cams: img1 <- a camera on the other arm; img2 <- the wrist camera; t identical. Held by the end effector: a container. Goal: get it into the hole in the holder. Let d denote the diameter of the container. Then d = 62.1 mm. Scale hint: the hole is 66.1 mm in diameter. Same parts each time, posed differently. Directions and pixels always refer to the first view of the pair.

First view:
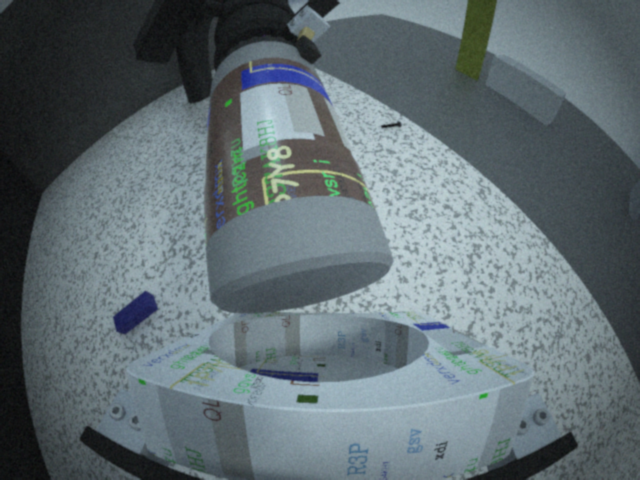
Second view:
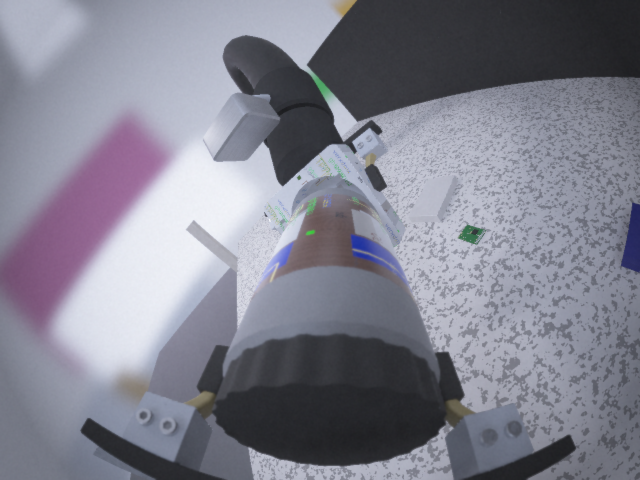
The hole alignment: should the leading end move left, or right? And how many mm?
Right, 4 mm

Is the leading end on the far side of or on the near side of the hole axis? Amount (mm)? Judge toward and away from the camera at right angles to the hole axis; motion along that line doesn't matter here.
Far side, 8 mm

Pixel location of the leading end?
[305, 294]

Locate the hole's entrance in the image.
[318, 335]

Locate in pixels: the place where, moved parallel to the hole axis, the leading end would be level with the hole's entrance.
[305, 329]

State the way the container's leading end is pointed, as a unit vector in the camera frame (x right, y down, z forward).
[0.24, 0.90, -0.37]

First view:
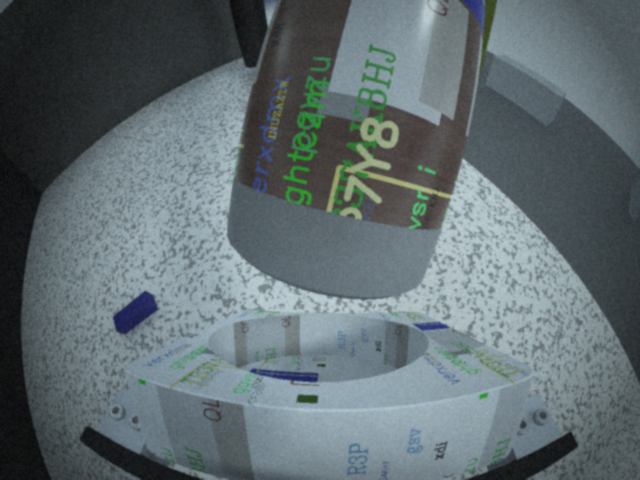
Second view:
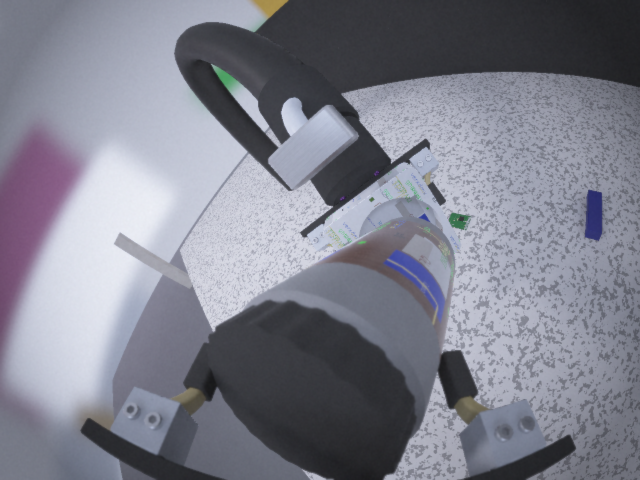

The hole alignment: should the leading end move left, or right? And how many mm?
Left, 2 mm

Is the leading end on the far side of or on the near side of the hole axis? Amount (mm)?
Far side, 2 mm

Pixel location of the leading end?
[326, 247]

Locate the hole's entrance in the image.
[318, 335]

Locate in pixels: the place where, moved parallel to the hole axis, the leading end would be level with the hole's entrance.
[326, 333]

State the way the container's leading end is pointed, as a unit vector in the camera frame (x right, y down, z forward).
[-0.22, 0.93, 0.31]
